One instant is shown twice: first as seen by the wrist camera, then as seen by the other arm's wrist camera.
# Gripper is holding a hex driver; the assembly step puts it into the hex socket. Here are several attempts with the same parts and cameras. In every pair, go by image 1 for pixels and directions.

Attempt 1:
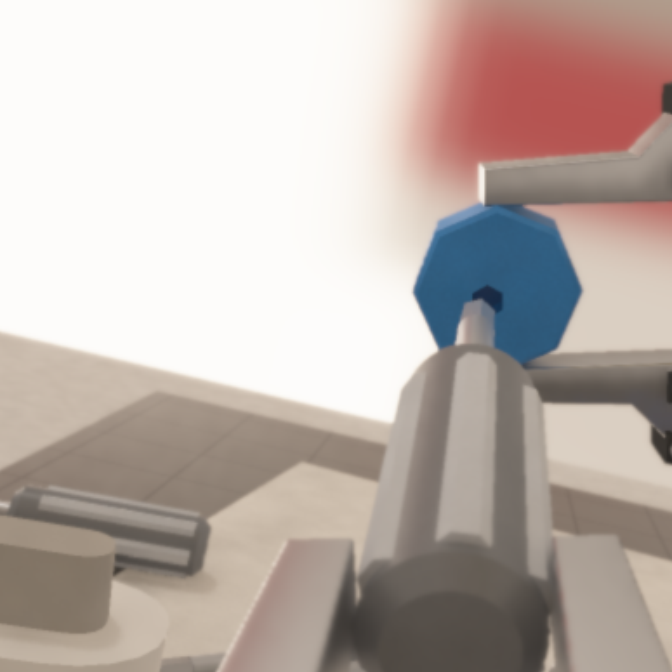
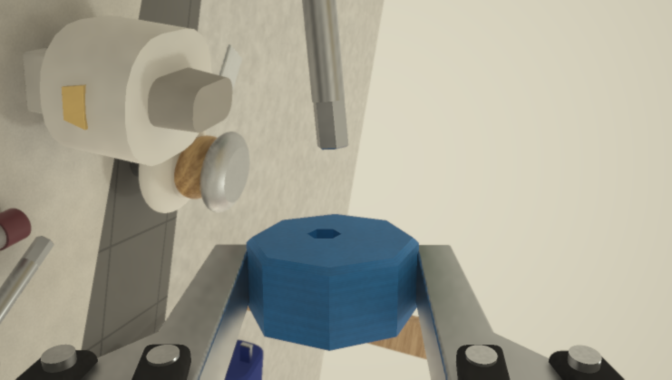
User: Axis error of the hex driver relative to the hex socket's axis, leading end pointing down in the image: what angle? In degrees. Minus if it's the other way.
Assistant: -5

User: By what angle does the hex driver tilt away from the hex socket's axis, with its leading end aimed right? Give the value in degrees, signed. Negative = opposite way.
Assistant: +1

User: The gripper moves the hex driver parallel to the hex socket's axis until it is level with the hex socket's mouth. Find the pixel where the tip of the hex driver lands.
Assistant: [478, 293]

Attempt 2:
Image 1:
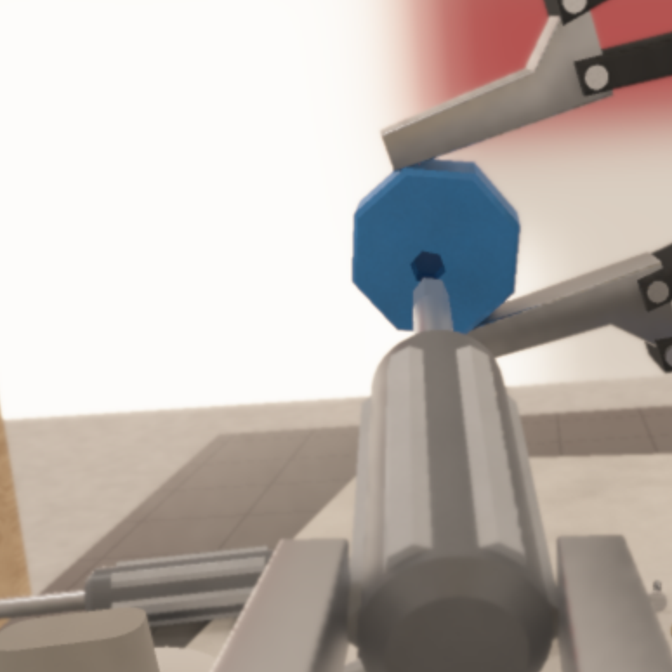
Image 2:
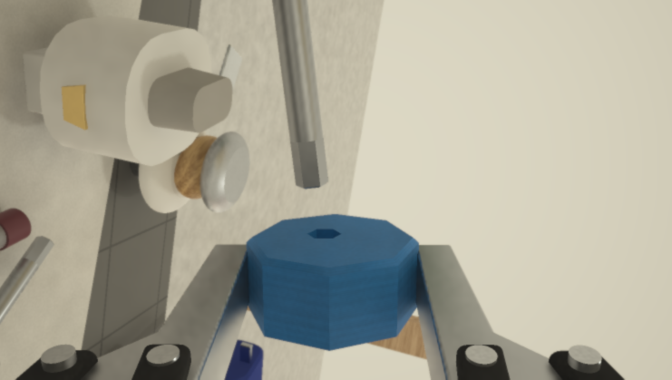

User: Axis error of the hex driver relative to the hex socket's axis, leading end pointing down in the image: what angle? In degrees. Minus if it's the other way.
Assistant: -5

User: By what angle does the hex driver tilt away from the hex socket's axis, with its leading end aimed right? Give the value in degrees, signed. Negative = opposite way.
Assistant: -3

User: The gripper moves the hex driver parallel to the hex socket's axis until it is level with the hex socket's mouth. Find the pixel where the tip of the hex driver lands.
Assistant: [432, 278]

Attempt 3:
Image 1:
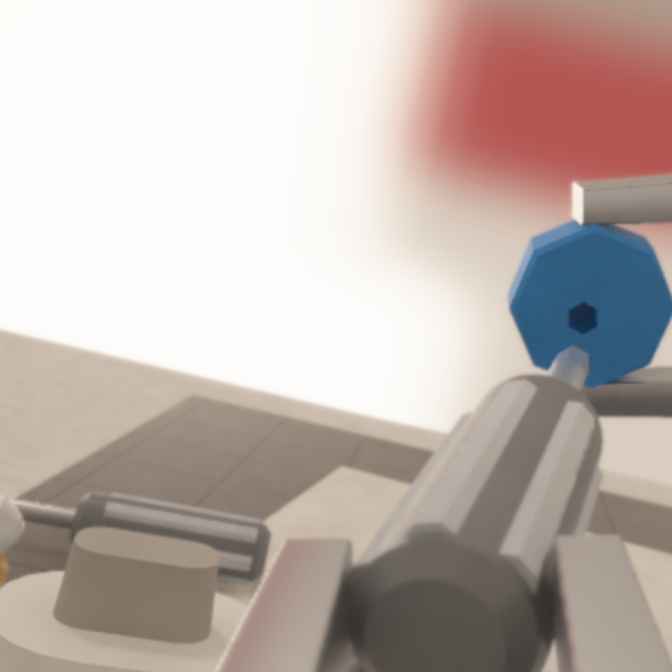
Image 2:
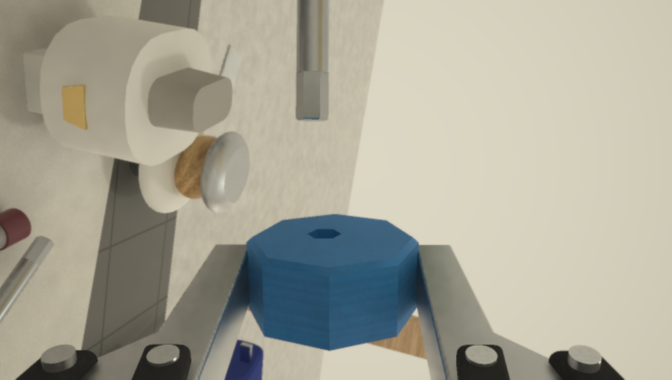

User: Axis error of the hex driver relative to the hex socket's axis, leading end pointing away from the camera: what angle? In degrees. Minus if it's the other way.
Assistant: +4

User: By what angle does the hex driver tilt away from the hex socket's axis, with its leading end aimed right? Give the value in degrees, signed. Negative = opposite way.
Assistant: +12

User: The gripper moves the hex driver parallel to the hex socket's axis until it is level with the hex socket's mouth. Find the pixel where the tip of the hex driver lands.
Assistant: [565, 330]

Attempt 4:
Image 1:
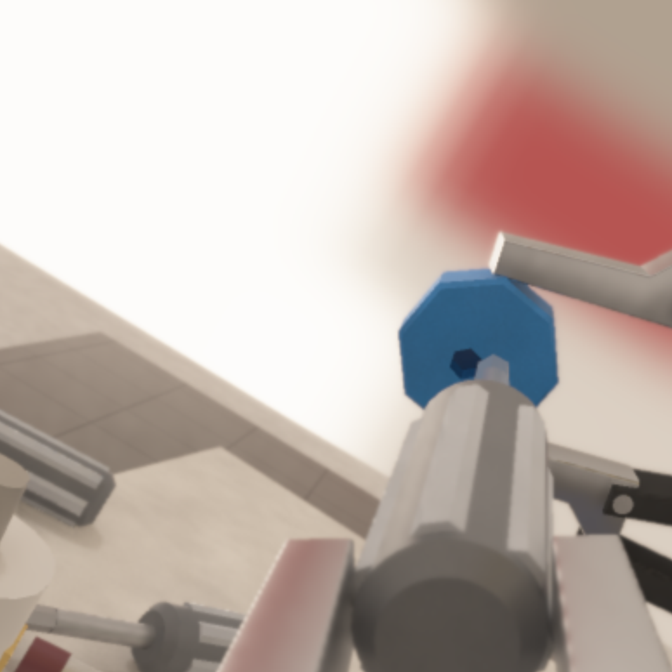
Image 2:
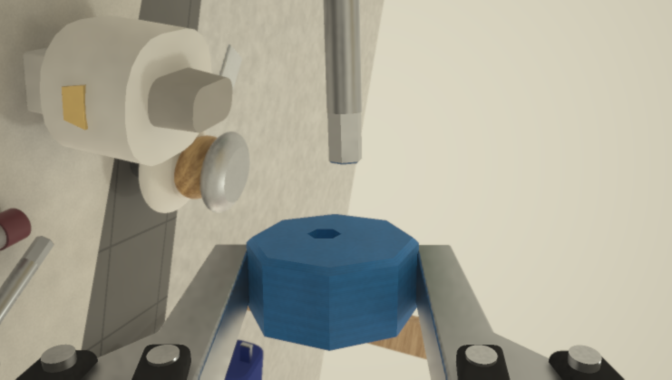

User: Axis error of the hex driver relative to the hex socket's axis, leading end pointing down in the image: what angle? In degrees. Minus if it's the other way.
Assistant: -1

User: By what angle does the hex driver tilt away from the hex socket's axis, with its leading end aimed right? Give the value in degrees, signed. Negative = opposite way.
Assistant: +1

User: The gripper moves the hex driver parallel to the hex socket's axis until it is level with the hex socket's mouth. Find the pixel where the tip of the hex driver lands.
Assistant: [495, 351]

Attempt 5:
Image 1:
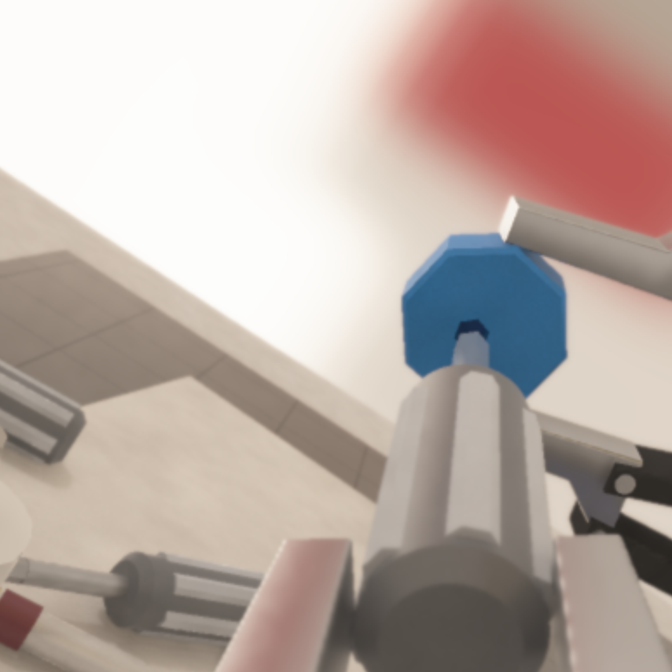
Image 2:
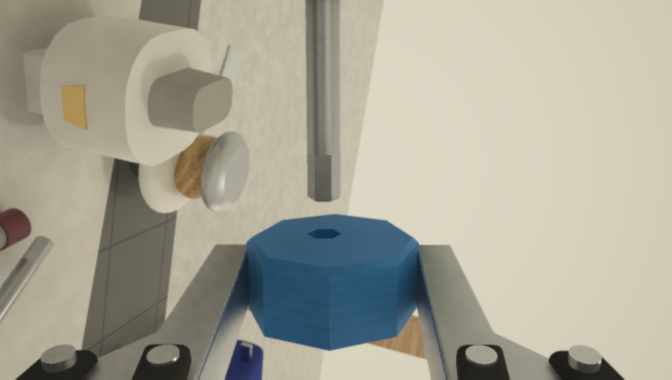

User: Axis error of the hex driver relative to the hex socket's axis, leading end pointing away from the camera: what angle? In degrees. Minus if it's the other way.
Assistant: 0

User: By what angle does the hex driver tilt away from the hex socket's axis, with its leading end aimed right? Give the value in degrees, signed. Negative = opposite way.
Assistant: 0

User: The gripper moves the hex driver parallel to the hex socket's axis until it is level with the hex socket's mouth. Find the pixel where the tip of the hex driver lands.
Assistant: [472, 335]

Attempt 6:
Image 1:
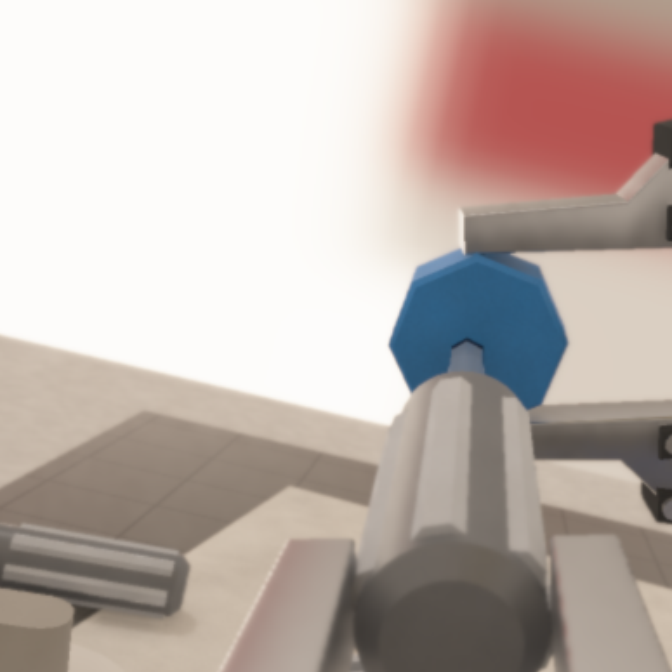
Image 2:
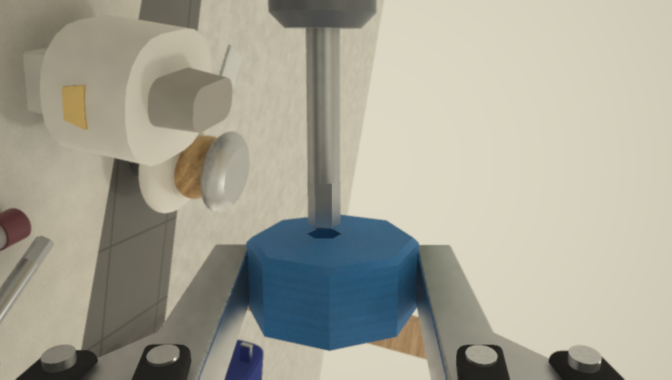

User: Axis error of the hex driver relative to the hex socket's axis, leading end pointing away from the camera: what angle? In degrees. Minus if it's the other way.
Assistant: 0

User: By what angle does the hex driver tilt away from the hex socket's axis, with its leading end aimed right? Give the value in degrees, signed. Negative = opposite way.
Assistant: 0

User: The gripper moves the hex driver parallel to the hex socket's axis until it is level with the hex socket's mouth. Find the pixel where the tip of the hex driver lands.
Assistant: [467, 355]
